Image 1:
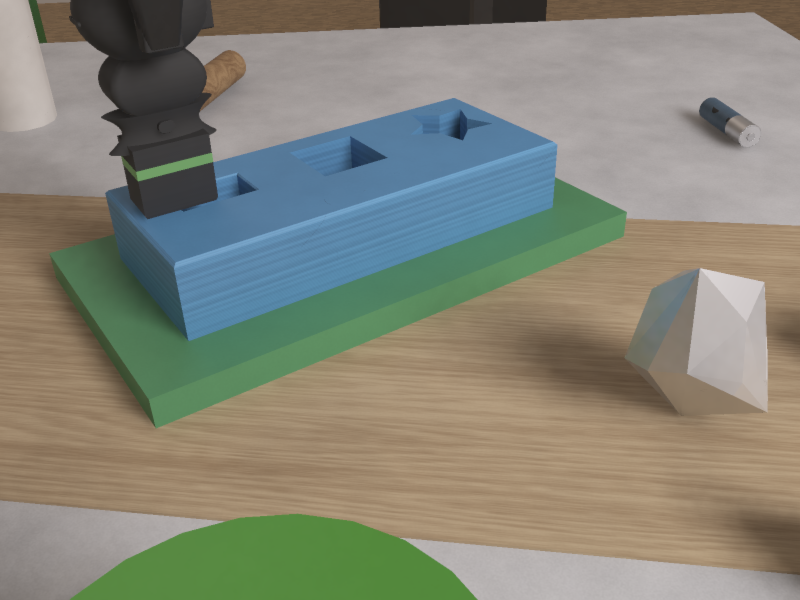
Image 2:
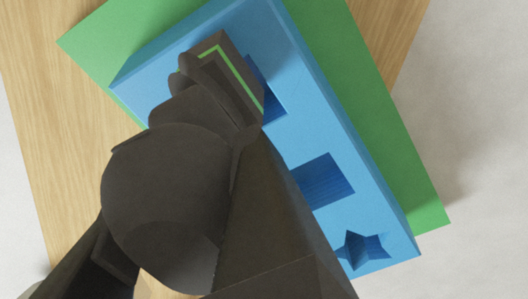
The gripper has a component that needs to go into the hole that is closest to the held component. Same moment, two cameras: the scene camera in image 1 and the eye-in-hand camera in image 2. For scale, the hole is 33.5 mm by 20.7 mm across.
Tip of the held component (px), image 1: (174,201)
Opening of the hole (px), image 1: (211,191)
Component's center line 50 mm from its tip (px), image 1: (154,85)
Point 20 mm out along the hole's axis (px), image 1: (204,147)
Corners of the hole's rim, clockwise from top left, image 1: (165,193), (236,173), (257,189), (183,210)
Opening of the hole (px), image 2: (248,97)
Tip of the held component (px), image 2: (226,69)
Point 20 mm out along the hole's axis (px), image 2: (247,121)
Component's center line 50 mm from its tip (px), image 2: (210,140)
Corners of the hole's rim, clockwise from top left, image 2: (207,79), (247,55), (287,113), (250,133)
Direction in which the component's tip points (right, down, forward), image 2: [0.02, -0.62, 0.79]
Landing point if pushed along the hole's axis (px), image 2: (226,68)
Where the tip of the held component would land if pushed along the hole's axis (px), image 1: (175,202)
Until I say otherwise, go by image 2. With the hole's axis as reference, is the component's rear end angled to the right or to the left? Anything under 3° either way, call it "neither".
neither
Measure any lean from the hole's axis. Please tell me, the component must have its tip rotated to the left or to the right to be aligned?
To the left.
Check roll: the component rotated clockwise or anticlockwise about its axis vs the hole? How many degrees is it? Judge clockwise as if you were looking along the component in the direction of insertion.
Clockwise, 1°
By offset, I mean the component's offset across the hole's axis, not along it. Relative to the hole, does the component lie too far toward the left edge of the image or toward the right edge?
It lies too far toward the left edge.
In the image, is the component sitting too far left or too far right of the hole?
Left
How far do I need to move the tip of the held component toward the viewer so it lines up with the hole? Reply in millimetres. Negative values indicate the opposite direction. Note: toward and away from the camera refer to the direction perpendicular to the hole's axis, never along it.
-12.5
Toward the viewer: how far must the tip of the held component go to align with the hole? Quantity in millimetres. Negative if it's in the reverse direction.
-12.5
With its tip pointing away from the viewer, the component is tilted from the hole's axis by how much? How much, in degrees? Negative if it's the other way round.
-1
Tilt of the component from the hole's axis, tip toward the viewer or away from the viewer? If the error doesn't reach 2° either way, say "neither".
neither
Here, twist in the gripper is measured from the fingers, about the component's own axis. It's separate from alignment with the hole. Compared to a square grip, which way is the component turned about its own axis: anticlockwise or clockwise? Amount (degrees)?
0°
